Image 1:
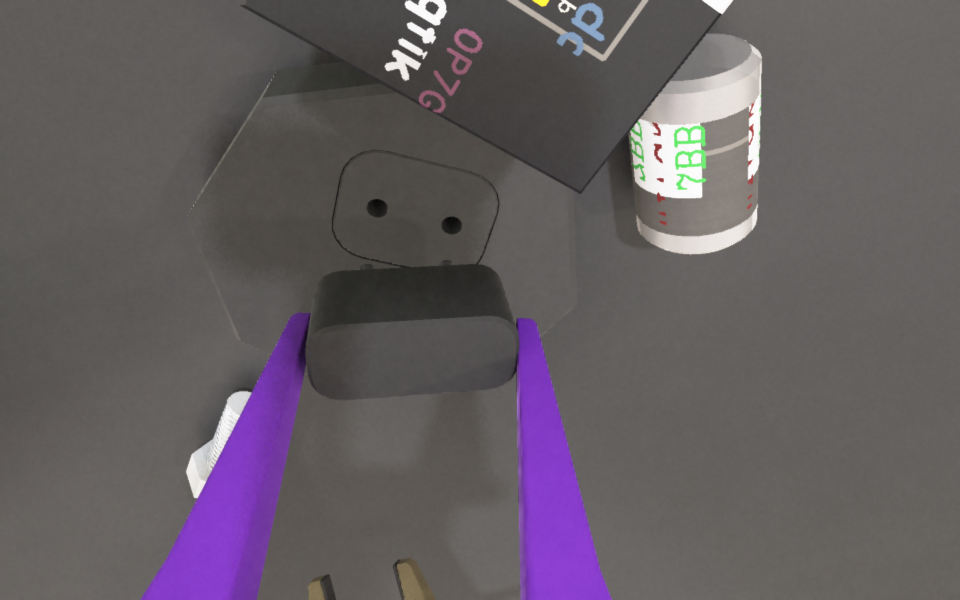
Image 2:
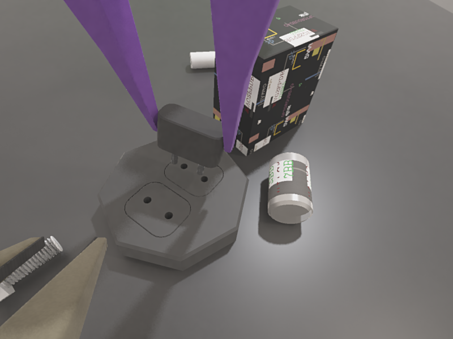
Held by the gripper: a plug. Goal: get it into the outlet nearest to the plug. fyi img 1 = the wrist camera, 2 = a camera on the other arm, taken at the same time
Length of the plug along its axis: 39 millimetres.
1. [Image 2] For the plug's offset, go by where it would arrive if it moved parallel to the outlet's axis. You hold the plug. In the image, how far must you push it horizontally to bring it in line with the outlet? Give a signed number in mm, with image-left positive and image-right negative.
-4.6 mm
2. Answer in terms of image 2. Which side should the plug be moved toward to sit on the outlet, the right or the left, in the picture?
right
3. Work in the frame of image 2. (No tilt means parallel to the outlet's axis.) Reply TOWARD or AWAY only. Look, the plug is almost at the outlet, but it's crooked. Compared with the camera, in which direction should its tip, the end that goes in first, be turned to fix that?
AWAY
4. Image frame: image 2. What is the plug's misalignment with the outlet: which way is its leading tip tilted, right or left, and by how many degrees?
Left, 9 degrees
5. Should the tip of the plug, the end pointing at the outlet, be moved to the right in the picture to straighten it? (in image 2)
Yes
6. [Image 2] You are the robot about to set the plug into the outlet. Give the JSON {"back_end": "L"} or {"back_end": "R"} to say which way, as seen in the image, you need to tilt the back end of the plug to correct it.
{"back_end": "L"}
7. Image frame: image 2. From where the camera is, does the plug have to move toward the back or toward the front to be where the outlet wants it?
back
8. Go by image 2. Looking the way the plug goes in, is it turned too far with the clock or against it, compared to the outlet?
Against it
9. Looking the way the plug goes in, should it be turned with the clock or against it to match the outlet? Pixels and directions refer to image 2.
With it
